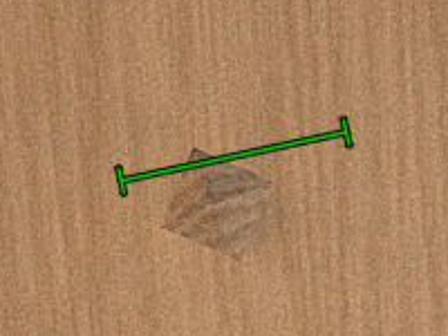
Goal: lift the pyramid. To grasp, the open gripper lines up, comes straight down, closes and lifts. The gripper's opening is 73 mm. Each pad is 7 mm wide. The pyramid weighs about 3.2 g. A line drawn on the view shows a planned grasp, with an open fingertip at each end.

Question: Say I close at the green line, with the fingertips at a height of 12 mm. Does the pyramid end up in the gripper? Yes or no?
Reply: No
